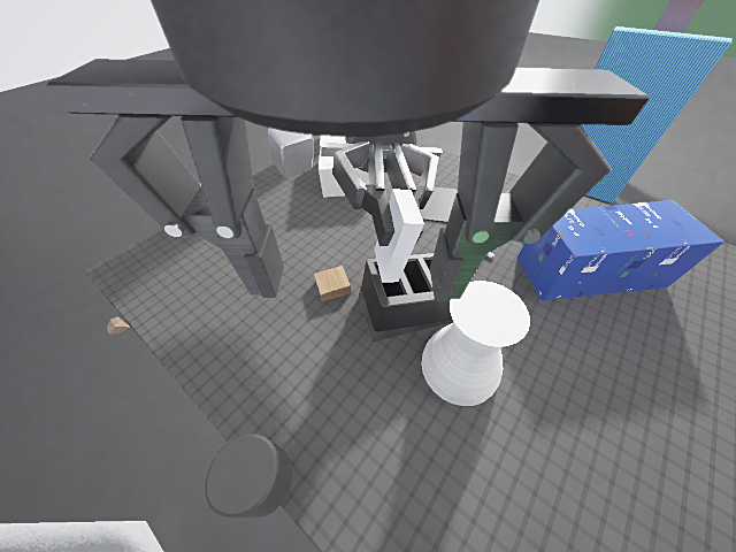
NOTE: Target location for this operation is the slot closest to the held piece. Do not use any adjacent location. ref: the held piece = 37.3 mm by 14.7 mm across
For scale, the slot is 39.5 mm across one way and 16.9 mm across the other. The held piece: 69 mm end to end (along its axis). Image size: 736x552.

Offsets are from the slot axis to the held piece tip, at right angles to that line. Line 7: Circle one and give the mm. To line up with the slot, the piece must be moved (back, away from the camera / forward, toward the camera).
Forward, toward the camera, 2 mm

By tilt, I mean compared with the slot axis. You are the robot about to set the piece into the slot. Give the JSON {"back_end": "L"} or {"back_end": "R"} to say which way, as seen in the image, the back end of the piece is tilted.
{"back_end": "R"}

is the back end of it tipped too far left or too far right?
right

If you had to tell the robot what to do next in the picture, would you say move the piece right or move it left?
I'd say move it right.

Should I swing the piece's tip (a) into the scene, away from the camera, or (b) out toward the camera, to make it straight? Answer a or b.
b

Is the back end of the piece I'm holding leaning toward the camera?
Yes.

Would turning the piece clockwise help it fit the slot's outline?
No.

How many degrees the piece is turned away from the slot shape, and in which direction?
4° clockwise
